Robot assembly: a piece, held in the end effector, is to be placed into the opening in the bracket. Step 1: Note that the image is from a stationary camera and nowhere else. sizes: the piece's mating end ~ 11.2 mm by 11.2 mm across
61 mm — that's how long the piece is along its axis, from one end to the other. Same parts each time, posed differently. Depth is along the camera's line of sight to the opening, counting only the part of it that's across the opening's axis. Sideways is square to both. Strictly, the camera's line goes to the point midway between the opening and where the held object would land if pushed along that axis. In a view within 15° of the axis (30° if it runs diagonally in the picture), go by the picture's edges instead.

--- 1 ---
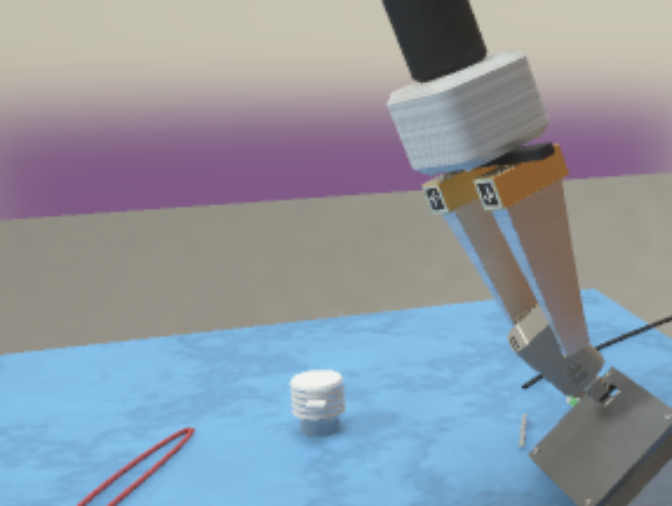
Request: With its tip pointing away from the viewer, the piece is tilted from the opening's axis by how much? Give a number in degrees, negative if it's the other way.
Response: 0.3
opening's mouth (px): (608, 394)

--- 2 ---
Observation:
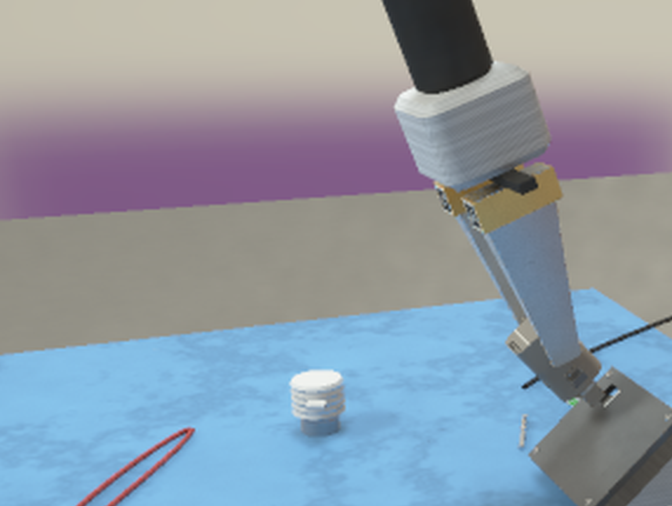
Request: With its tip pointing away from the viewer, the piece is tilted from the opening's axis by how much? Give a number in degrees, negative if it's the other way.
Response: 0.0
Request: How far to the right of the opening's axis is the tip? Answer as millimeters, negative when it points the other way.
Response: -6.2
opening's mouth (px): (608, 394)

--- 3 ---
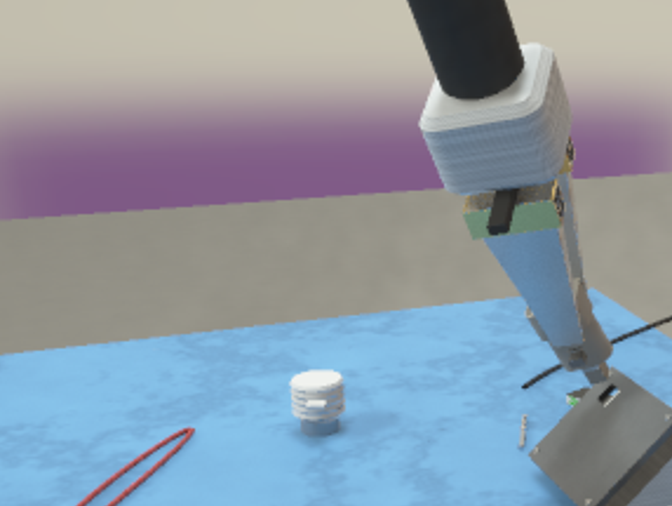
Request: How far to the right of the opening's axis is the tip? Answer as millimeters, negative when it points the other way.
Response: 3.7
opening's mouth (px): (608, 394)

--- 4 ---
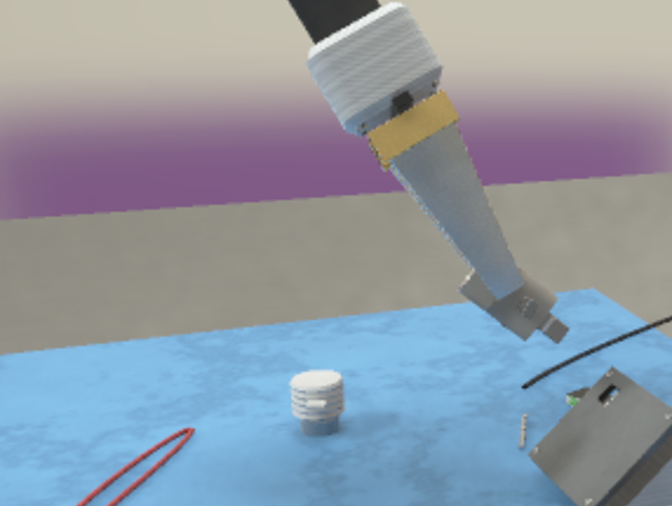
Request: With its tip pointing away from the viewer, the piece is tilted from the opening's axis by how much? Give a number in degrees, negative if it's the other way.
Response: -19.6
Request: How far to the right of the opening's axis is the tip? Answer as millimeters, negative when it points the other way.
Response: 4.2
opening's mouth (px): (608, 394)

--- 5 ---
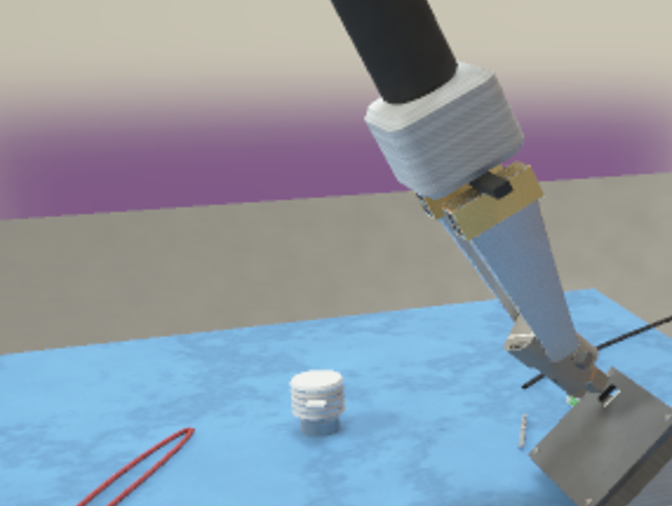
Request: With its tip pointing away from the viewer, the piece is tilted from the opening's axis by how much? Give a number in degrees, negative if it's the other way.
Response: 0.8
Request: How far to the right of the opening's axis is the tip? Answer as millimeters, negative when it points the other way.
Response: 0.2
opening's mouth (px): (608, 394)

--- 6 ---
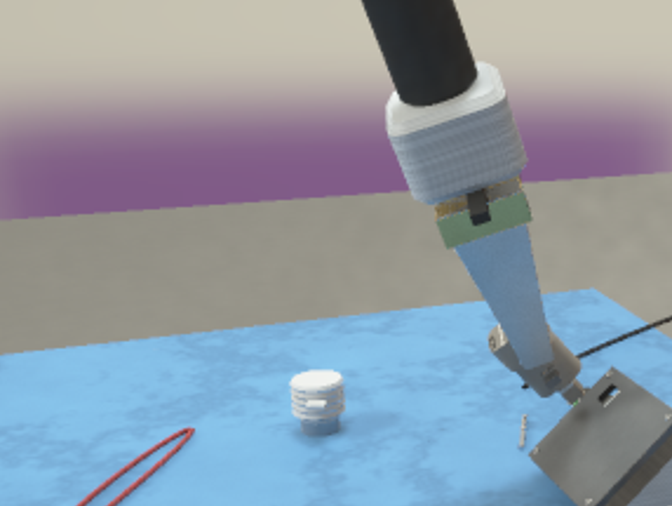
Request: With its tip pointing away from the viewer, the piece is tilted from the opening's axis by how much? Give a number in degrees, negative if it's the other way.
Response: -1.2
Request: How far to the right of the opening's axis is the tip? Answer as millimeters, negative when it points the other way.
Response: -13.6
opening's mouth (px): (608, 394)

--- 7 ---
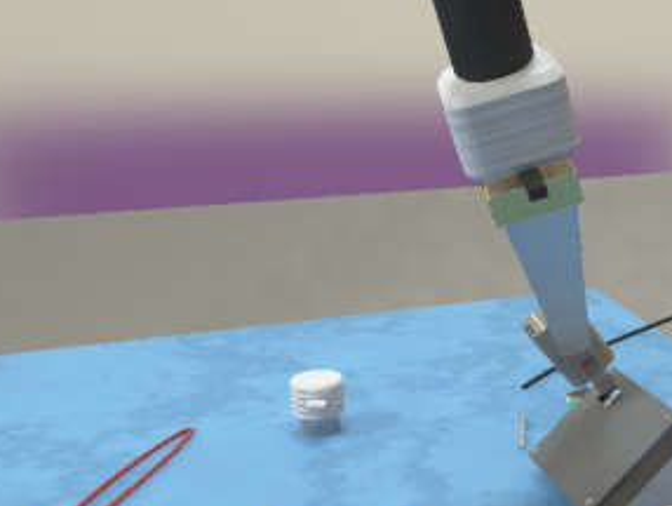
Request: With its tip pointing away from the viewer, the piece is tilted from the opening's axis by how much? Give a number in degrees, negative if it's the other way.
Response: -0.2
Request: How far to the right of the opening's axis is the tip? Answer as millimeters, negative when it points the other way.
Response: 3.1
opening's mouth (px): (608, 394)
